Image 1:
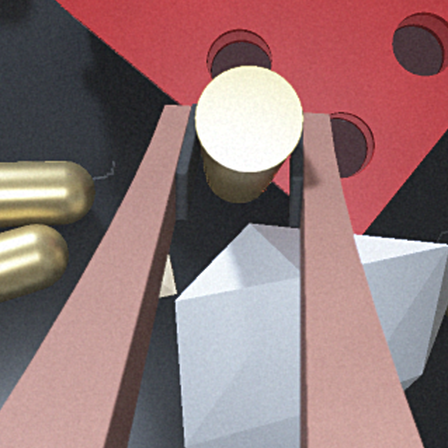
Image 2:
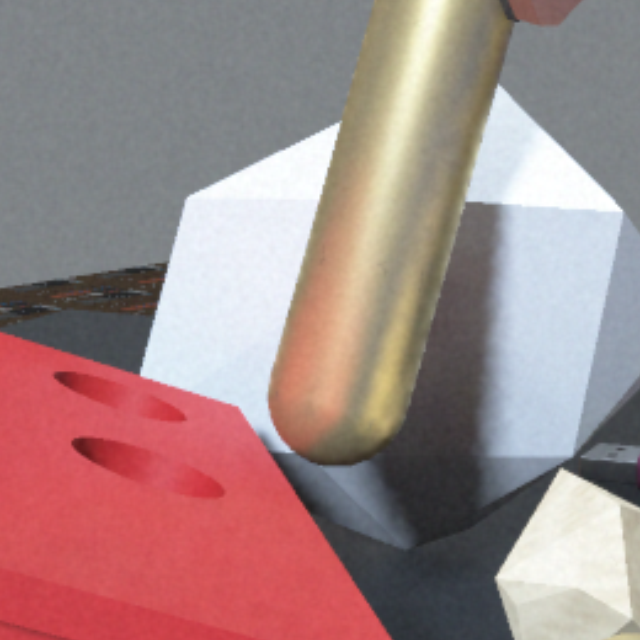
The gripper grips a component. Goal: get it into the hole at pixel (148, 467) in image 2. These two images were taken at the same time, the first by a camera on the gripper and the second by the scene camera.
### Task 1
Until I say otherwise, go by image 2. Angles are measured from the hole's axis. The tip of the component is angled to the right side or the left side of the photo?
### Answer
It is angled to the right side.
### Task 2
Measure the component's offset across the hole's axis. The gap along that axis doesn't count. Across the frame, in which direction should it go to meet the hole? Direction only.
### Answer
left
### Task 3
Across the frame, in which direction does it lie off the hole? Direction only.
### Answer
right
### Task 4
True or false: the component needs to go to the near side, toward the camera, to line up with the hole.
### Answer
True
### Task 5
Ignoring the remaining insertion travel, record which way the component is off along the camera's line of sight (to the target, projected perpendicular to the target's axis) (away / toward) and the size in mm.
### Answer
Away, 27 mm
